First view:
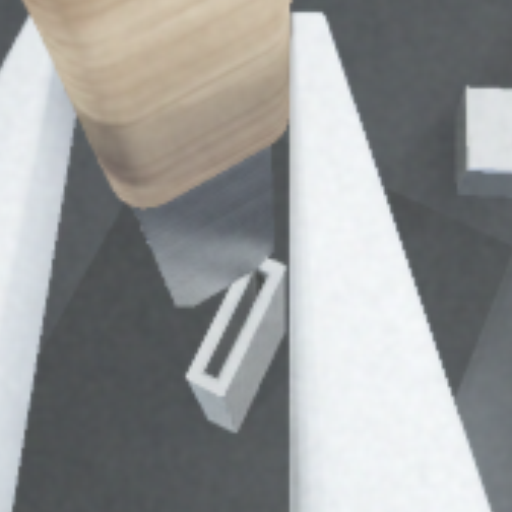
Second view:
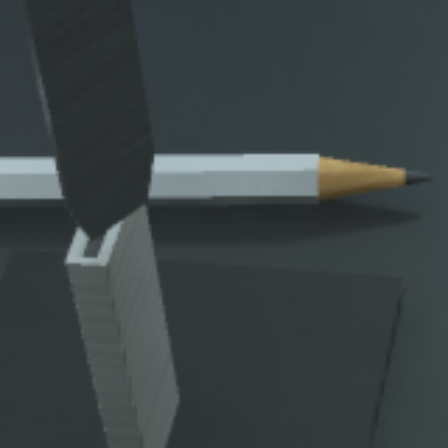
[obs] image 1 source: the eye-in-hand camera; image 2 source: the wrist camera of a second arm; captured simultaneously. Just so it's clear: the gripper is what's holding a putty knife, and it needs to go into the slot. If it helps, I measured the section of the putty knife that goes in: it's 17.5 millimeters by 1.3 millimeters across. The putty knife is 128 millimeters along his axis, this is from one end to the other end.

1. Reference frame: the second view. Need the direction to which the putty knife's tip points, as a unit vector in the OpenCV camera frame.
[0.10, 0.57, 0.81]
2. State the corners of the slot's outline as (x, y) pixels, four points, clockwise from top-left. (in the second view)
[109, 175], [125, 176], [96, 255], [81, 254]
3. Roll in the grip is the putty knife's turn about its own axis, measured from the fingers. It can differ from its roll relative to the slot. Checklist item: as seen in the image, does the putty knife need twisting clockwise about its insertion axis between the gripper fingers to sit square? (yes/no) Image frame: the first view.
Yes
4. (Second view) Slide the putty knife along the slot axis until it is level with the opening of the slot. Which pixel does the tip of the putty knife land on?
[120, 233]
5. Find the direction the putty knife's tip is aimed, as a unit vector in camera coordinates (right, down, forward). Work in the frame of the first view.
[0.00, 0.44, 0.90]
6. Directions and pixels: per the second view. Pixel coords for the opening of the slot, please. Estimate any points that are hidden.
[103, 214]
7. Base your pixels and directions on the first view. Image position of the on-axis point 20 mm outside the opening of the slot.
[231, 294]
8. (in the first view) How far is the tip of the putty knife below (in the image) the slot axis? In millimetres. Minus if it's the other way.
-5.3
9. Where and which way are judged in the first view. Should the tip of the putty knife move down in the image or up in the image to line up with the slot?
Down
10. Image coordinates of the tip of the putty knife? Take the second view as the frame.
[118, 221]
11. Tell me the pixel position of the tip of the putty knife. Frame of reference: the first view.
[226, 285]
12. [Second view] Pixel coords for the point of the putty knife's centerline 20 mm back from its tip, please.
[97, 114]
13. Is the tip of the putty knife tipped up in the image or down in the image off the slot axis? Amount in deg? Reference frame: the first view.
0 deg
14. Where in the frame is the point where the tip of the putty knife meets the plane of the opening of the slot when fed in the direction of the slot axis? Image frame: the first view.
[227, 288]
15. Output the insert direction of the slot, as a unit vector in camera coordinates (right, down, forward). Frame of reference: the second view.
[0.09, 0.57, 0.82]
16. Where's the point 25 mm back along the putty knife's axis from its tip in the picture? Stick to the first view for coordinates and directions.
[218, 246]
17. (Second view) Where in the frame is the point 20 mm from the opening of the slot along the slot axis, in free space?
[82, 110]
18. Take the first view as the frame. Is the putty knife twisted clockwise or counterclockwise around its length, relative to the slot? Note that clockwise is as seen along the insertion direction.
Clockwise
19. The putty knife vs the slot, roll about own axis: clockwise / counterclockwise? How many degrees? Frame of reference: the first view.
34 deg clockwise
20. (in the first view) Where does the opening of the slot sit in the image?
[236, 321]
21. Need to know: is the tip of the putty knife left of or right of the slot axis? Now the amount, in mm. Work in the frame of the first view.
1.7 mm left
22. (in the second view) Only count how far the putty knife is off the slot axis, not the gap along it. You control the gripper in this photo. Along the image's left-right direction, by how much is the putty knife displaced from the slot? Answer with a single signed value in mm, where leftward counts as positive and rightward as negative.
-2.1 mm
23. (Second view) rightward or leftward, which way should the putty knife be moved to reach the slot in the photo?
leftward
